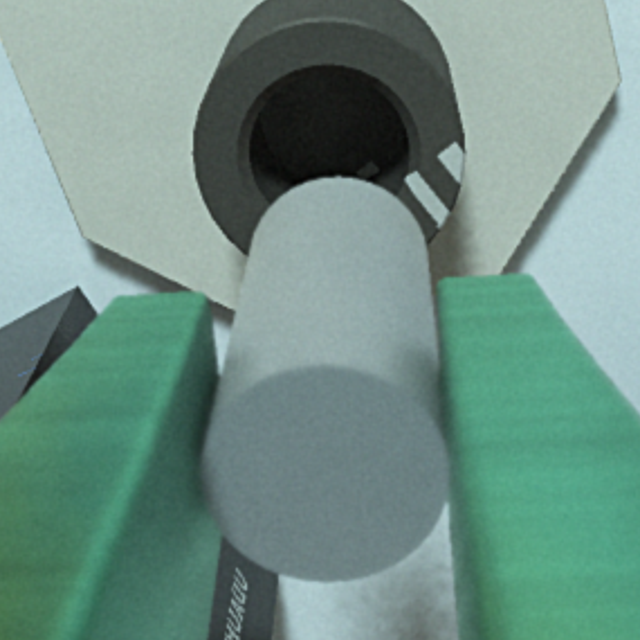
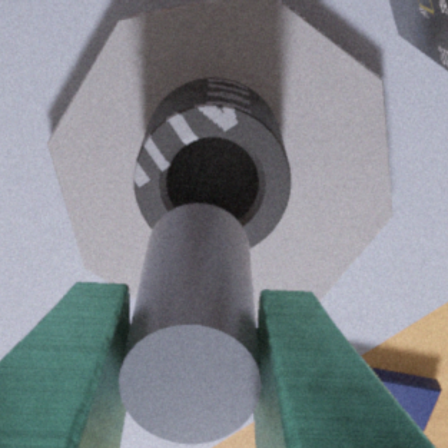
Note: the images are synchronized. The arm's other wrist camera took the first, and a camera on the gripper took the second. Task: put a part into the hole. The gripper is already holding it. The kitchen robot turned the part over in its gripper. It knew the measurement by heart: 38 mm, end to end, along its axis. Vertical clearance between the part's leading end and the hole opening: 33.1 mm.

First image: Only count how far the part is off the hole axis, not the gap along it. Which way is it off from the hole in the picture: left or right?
Right

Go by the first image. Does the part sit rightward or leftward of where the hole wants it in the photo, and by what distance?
Rightward, 1.8 mm

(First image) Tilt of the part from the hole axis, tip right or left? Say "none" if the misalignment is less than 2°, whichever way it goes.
none
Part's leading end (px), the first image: (338, 263)
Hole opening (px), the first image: (329, 157)
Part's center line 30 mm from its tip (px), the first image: (329, 418)
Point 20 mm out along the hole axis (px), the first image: (323, 216)
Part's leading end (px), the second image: (198, 252)
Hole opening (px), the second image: (212, 185)
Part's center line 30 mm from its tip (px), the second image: (192, 350)
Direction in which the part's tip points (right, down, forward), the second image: [0.00, -0.51, 0.86]
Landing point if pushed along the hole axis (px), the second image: (202, 184)
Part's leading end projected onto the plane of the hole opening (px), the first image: (345, 157)
